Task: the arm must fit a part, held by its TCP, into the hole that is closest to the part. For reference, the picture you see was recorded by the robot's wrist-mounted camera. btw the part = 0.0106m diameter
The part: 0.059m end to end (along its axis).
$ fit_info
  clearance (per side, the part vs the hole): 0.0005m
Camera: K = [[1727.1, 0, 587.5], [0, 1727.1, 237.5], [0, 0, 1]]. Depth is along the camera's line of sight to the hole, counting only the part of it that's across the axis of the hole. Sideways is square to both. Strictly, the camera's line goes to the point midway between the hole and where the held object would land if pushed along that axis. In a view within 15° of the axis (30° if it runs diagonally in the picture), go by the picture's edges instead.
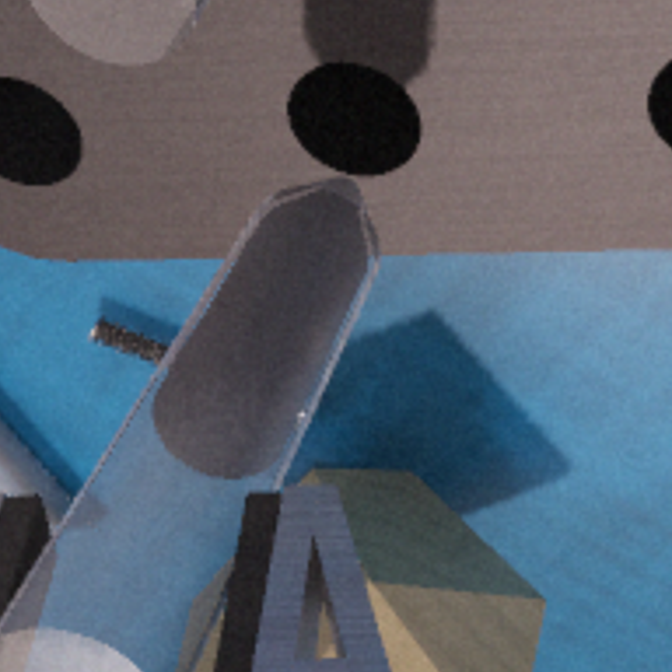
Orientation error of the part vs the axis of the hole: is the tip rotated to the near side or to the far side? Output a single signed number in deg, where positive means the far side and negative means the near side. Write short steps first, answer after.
If it were straight, the part would be seen about 40° from end-on
It's seen about 31° from end-on
Its tail end leans 40 - 31 = 9° to the near side, so its tip points to the far side
So: 9

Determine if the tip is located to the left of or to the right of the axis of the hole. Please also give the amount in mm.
right, 1.5 mm

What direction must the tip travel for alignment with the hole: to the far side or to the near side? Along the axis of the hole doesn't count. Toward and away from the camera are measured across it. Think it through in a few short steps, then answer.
Tip at [344, 190], hole at [354, 120]
Gap along the axis ≈ 7.5 mm
Pushed straight in, it lands at [366, 139]
Its miss has a component of 12.4 px to the far side
Scale that way ≈ 9.34 px/mm
Offset = 12.4 / 9.34 = 1.3 mm
So: near side

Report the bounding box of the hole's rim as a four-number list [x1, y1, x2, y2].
[287, 62, 421, 176]

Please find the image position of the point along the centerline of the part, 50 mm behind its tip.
[128, 592]

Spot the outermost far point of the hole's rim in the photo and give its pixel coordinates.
[333, 169]

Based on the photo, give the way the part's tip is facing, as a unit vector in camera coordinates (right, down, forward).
[0.12, -0.48, 0.87]

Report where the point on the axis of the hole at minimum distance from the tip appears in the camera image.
[331, 171]

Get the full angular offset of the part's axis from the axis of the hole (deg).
9°
